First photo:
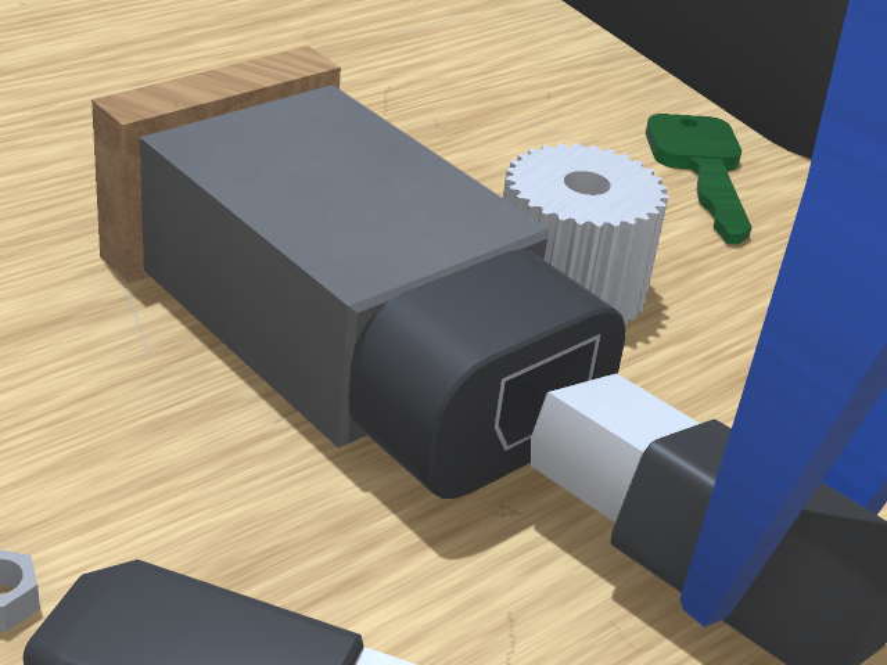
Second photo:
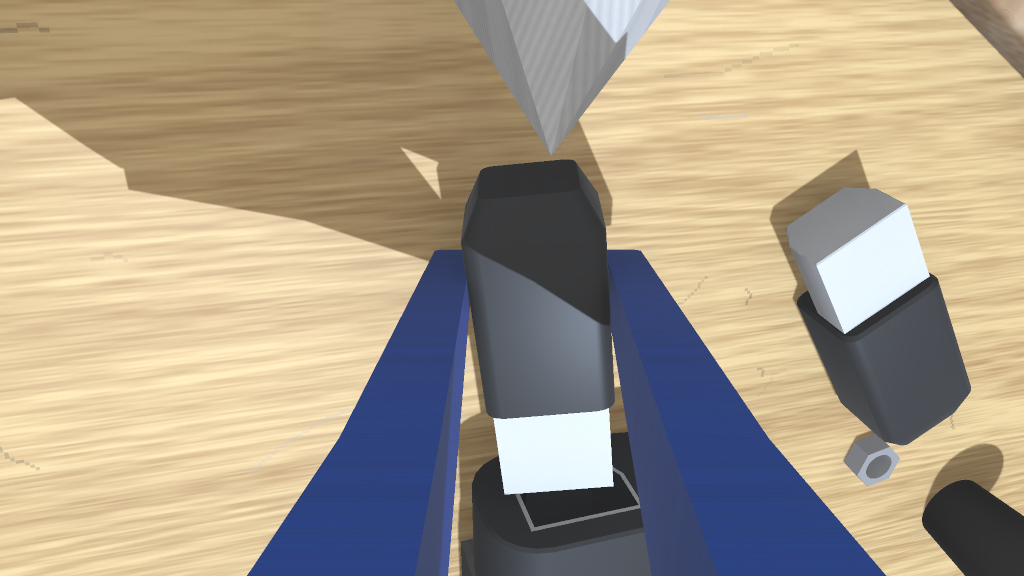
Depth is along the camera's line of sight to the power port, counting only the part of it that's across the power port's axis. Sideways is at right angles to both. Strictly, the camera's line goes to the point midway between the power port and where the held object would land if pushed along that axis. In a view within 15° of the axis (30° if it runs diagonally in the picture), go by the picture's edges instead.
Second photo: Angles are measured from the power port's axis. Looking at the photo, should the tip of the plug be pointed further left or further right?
It should be pointed further left.

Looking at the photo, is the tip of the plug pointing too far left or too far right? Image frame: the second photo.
It's pointing too far right.

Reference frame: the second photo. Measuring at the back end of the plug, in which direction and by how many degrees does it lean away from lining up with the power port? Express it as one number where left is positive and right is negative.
+6°

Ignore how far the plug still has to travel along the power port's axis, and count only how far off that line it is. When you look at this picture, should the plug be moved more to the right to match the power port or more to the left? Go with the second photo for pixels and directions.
right

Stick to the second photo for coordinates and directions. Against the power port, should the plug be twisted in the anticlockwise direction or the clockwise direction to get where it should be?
anticlockwise

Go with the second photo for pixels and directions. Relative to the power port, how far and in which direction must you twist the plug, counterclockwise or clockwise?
Twist it 17° counterclockwise.

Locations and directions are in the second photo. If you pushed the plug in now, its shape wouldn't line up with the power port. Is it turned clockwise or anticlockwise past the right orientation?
It's turned clockwise past it.

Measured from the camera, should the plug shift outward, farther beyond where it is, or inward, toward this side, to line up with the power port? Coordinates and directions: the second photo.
Inward

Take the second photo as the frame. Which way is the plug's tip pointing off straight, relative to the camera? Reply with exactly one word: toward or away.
away

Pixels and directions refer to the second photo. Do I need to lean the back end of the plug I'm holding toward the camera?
No.

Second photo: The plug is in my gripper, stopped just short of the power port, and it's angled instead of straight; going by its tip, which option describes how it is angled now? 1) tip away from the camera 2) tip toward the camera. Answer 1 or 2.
1
